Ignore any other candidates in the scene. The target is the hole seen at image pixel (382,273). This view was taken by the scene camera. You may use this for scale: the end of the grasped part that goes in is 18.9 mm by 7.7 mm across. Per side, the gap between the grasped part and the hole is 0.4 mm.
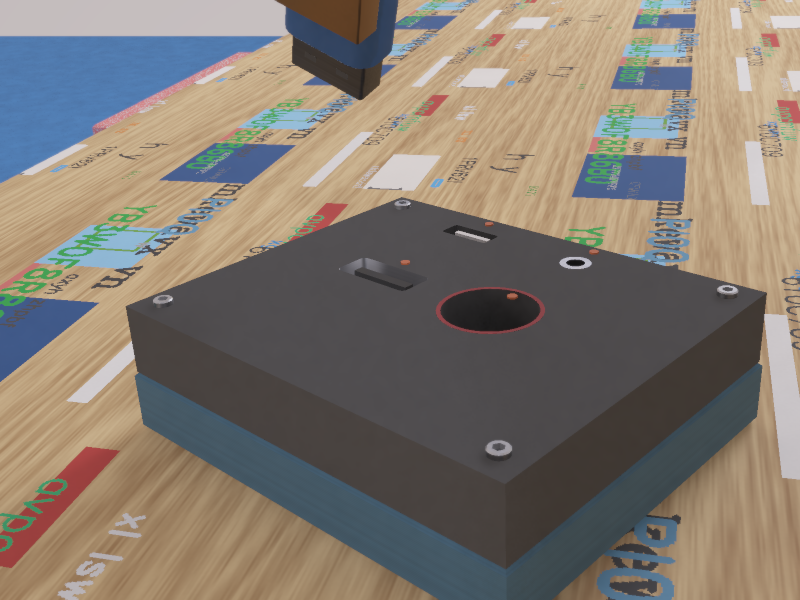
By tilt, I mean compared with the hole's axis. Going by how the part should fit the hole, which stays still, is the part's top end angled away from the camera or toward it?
The top end is angled 28 degrees toward the camera.
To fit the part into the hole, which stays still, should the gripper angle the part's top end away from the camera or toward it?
Angle the top end 28 degrees away from the camera.
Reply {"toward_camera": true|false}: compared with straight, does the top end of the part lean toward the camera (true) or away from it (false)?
{"toward_camera": true}
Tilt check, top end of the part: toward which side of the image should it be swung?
Left
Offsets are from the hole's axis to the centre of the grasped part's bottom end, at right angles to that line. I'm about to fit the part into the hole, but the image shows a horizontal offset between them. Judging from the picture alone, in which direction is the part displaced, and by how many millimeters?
Left, 7.1 mm.
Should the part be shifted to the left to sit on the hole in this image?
No
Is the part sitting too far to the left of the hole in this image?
Yes
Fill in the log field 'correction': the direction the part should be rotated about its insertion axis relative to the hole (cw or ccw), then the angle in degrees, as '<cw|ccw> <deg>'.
cw 10
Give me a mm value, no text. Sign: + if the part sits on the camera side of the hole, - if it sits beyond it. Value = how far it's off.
-22.0
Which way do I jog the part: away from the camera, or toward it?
toward
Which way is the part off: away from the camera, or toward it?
away
